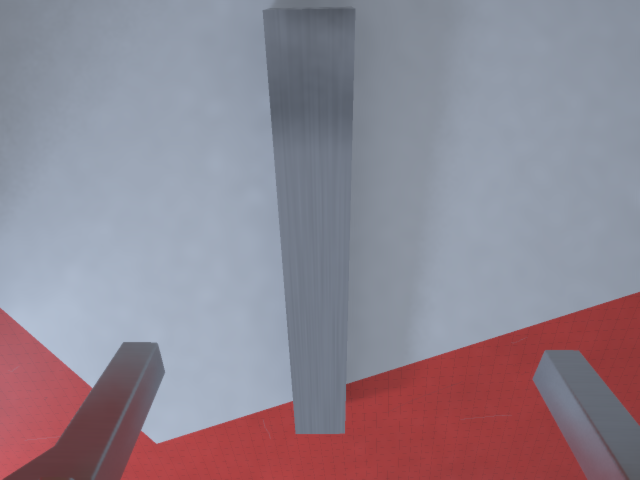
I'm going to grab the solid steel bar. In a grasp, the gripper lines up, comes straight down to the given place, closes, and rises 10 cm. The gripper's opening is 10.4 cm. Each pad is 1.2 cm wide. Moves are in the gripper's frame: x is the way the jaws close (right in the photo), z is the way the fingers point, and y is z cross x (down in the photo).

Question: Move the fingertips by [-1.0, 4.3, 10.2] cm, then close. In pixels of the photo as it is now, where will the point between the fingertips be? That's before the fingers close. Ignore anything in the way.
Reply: [316, 273]

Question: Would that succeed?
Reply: Yes.

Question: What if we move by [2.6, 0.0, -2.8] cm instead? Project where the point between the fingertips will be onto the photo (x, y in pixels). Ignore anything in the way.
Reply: [478, 462]

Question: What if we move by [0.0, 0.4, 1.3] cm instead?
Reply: [347, 338]

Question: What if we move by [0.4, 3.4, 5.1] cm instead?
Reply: [347, 324]

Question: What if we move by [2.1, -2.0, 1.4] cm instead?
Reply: [426, 276]

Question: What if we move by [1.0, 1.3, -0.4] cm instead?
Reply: [382, 405]

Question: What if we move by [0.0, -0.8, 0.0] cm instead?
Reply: [352, 341]

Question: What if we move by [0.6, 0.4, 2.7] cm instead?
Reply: [361, 308]

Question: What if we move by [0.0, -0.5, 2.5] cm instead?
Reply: [347, 289]
